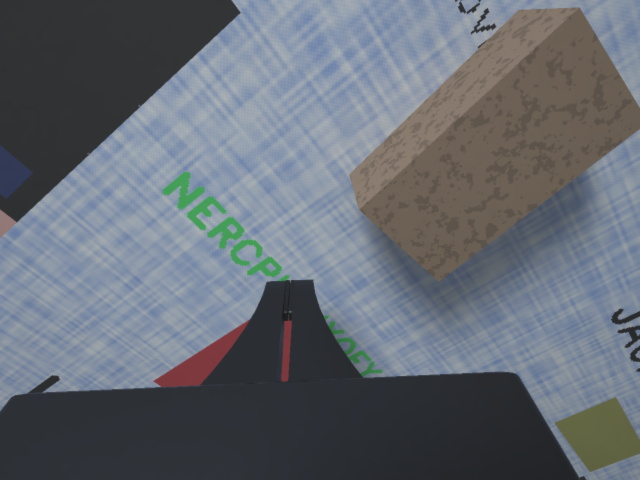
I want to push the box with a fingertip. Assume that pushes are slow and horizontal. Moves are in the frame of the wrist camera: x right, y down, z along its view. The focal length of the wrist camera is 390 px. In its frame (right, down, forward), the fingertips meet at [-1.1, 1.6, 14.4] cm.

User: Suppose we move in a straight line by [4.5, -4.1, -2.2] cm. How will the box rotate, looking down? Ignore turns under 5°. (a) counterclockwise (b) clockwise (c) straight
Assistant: b

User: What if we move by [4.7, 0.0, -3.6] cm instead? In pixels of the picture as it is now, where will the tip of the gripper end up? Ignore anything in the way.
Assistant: [449, 298]

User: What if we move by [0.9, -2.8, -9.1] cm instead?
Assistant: [302, 152]

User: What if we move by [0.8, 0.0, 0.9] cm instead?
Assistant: [313, 281]

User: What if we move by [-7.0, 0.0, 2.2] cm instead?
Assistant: [129, 278]
